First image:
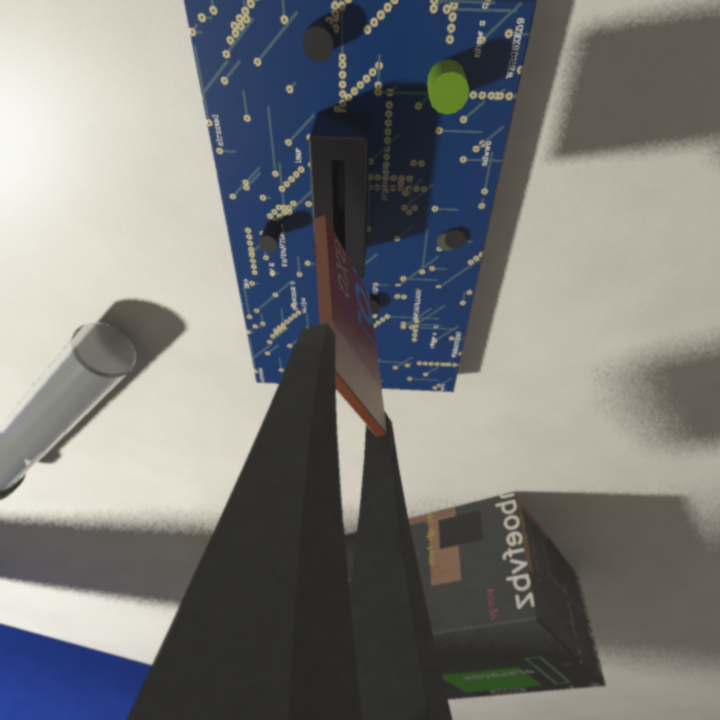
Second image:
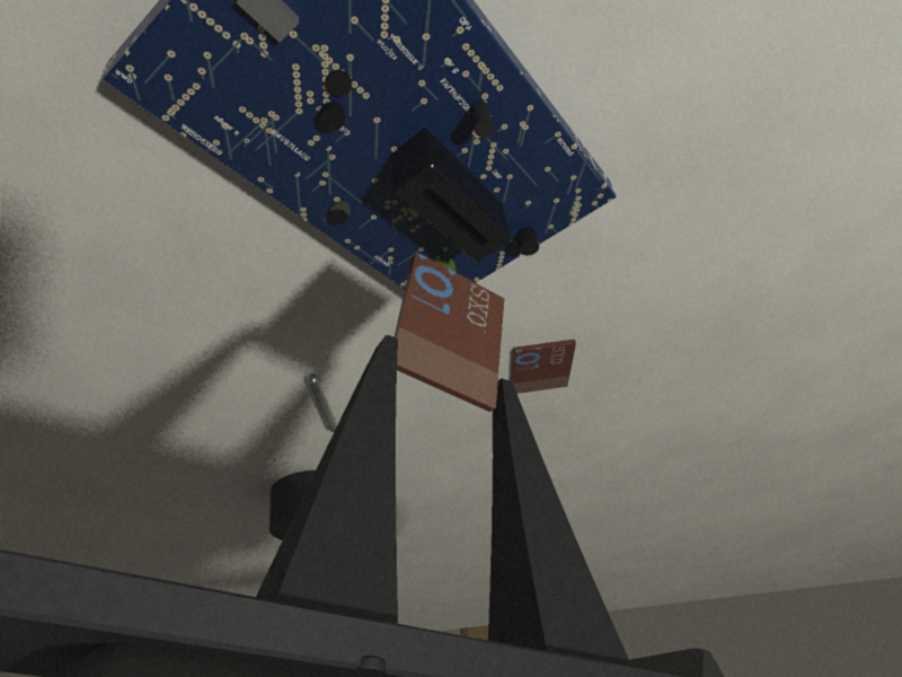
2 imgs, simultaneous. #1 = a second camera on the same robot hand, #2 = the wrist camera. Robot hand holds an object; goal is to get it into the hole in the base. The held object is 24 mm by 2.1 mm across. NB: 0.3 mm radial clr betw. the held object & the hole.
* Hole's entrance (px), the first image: (339, 215)
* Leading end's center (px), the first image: (344, 260)
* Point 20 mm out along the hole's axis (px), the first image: (330, 268)
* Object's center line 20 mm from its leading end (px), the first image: (352, 346)
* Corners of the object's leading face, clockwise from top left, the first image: (313, 218), (325, 214), (370, 295), (360, 298)
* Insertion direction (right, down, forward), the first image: [0.05, -0.70, 0.71]
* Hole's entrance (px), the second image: (456, 218)
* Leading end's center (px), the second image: (459, 277)
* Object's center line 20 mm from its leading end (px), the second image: (449, 342)
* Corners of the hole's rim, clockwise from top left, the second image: (420, 193), (429, 187), (489, 241), (481, 246)
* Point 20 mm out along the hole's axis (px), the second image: (468, 279)
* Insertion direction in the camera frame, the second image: [-0.13, -0.81, 0.57]
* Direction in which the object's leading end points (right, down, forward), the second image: [0.12, -0.76, 0.64]
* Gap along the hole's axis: 18 mm
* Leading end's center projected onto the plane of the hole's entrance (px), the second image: (449, 224)
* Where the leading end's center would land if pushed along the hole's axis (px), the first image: (350, 214)

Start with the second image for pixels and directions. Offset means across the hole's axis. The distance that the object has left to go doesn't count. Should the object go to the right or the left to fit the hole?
It should go to the right.

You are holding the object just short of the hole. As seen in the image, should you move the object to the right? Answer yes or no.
Yes

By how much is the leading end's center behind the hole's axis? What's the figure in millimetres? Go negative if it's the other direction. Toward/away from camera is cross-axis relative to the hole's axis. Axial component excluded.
+2

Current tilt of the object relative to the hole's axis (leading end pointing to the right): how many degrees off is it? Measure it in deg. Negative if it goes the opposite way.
+13.1

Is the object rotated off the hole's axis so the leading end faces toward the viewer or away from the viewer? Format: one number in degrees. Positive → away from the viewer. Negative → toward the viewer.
+6.9

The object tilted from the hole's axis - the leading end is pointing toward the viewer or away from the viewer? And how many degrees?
6.9° away

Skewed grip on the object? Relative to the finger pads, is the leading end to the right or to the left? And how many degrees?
5.4° right

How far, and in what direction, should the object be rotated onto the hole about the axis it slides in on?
21.0 degrees clockwise

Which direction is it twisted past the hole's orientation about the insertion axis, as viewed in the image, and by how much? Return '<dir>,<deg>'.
counterclockwise,21.0

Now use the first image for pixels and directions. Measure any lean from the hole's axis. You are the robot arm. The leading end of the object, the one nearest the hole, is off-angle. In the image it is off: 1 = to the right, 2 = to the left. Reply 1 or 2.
2

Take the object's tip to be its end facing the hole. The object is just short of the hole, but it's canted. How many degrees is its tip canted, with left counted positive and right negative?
+9.6°
